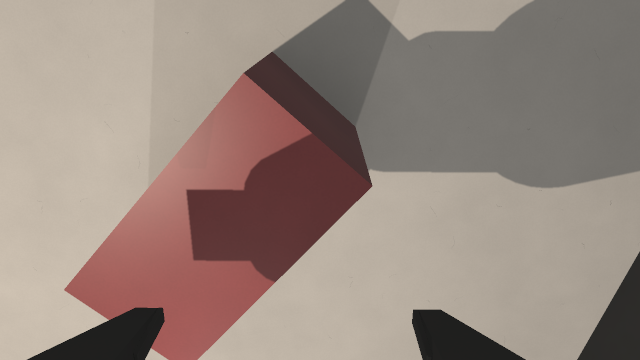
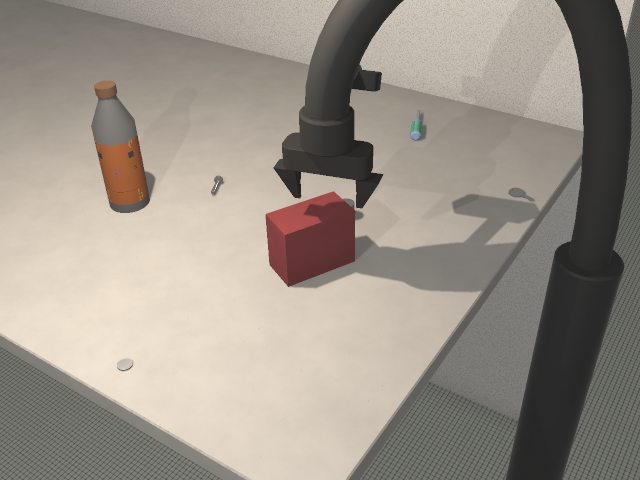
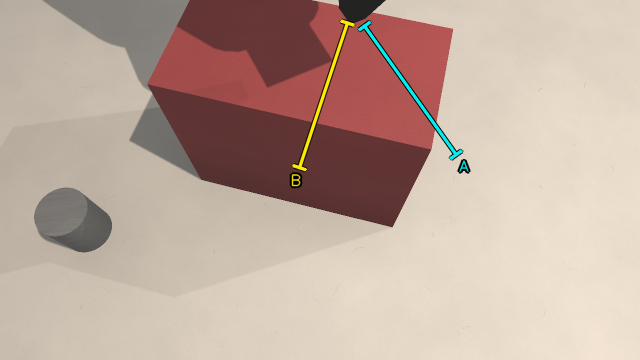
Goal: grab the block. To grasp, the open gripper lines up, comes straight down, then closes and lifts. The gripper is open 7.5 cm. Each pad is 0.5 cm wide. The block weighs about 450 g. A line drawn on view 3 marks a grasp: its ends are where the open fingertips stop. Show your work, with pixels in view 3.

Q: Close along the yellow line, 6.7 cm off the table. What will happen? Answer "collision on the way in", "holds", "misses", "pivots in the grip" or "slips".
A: Open fingertips: [299, 167] and [347, 23]
Way in: clear.
The fingers overlap it by 1.9 cm from their tips.
Width at the pads: 5.5 cm
Once gripped, the pads press on it head-on.
Weight: about 450 g
Center of mass: [307, 116], 0.8 cm horizontally from the middle of where it's gripped
The pads can hold that.
Answer: holds
